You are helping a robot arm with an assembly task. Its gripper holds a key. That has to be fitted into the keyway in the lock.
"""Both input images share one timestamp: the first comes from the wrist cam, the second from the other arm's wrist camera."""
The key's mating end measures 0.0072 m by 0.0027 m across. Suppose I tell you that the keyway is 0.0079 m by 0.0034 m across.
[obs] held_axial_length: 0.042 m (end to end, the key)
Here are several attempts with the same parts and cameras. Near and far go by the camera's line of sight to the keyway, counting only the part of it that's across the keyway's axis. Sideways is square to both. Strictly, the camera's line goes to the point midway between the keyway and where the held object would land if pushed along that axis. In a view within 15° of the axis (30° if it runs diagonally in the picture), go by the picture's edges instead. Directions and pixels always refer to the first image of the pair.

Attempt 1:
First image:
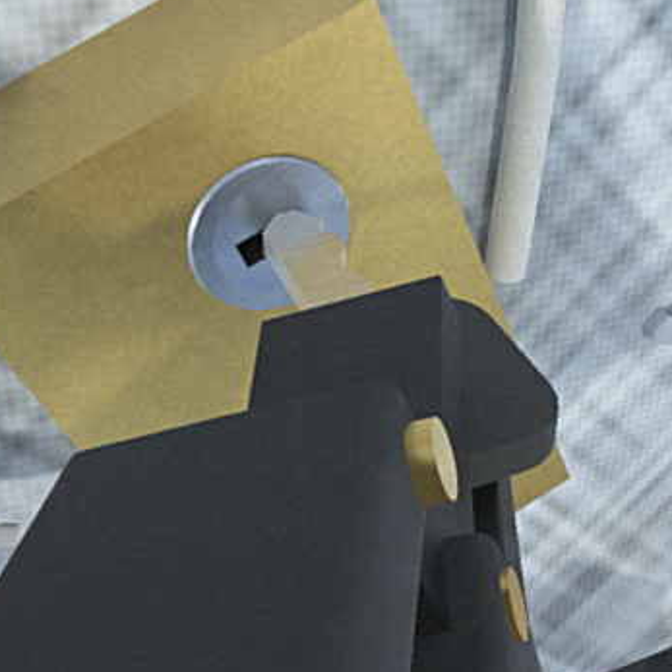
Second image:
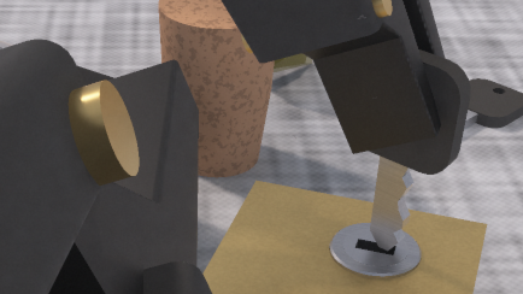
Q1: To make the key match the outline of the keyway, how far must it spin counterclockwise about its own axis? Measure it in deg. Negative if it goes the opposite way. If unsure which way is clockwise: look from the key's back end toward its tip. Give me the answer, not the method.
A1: 21
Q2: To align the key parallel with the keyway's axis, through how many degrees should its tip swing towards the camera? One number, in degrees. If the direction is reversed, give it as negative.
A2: -3

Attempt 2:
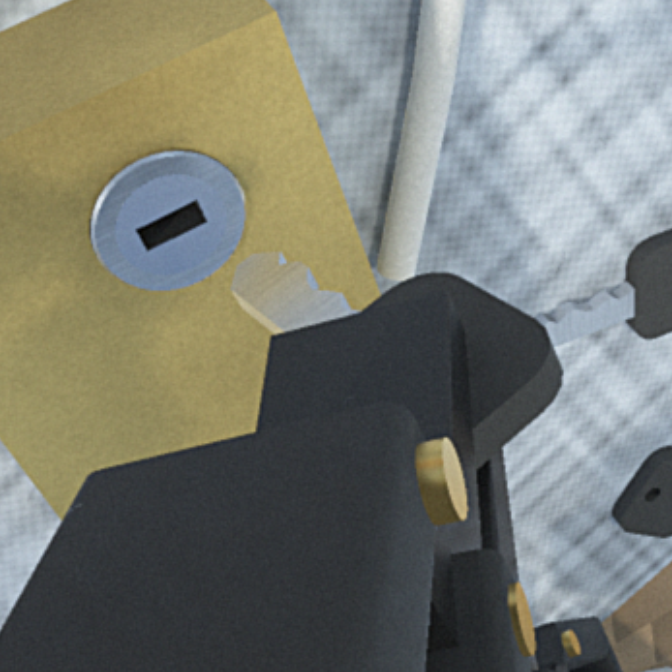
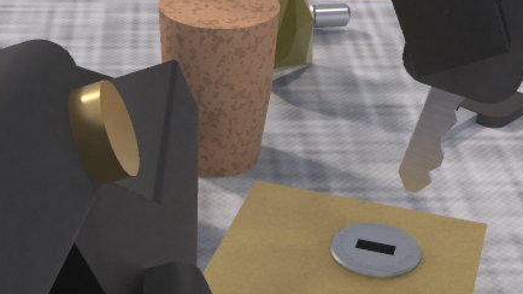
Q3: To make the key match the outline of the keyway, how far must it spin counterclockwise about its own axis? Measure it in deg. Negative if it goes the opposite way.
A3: -5
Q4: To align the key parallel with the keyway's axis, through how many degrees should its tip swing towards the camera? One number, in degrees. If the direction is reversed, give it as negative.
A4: 6

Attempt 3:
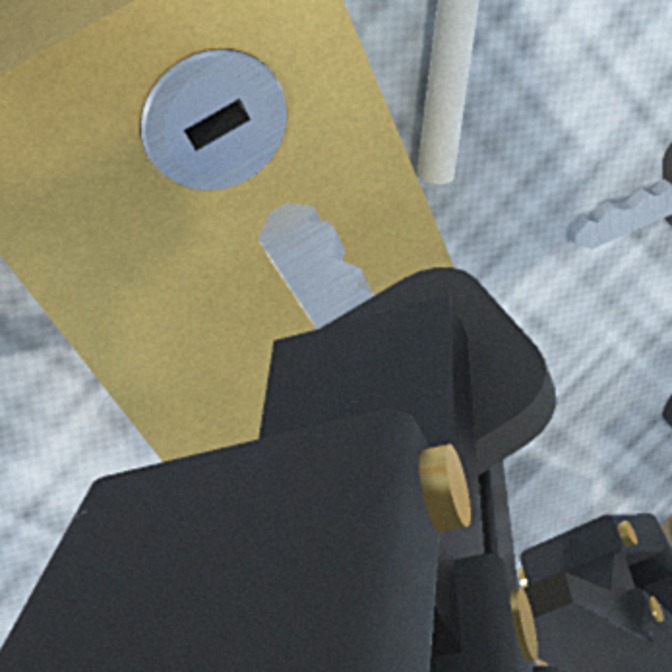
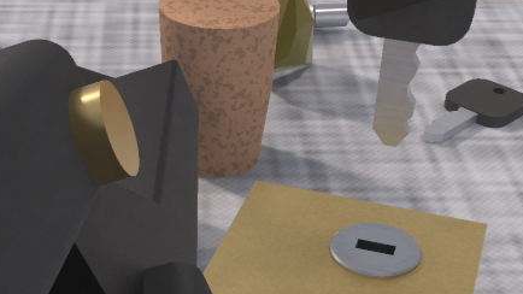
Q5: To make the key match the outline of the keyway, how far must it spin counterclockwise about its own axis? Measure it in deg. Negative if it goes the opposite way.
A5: 0
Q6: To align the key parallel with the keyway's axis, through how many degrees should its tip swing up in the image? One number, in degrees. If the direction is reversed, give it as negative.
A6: 0
